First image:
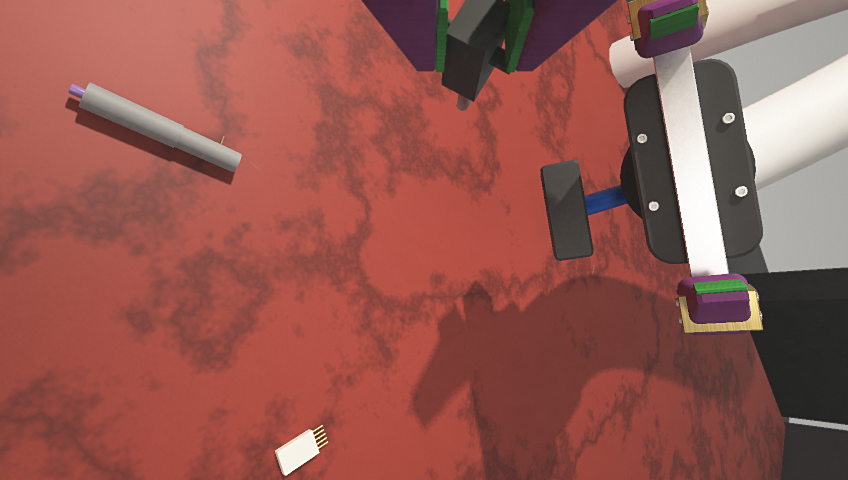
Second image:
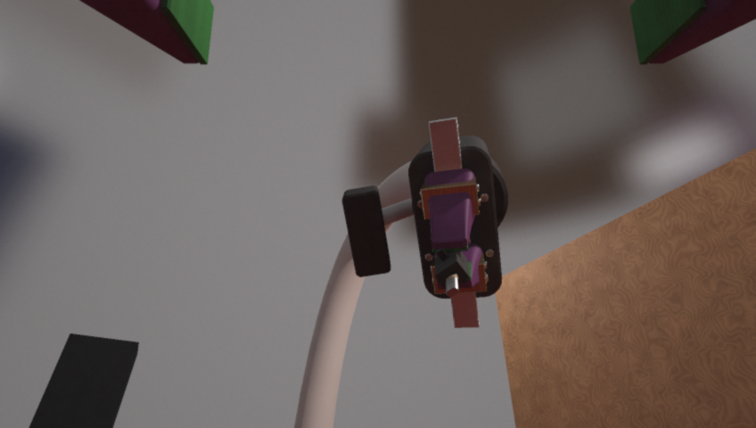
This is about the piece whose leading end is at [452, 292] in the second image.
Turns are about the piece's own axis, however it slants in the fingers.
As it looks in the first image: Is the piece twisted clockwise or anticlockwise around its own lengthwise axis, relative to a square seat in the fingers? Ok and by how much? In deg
30° clockwise
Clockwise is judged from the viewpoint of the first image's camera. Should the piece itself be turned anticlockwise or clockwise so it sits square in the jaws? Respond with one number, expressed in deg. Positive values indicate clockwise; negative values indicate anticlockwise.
-30
